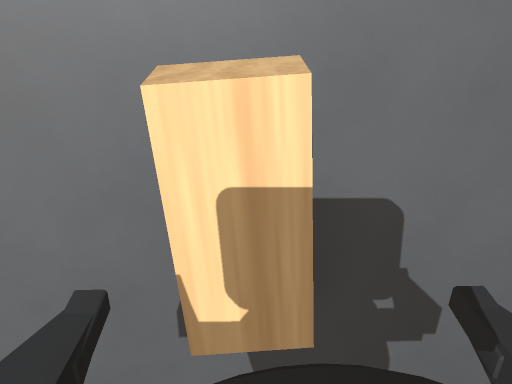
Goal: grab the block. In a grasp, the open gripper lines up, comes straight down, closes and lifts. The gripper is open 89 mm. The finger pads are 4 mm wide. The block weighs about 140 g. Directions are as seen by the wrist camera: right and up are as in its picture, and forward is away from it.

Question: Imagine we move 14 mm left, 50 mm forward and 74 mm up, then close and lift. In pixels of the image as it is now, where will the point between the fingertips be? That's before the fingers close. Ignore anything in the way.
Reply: (237, 68)

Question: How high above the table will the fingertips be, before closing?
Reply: 11 mm

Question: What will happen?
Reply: It's held firmly, and lifts cleanly.

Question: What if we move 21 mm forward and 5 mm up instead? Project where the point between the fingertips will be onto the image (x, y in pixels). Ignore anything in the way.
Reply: (277, 264)
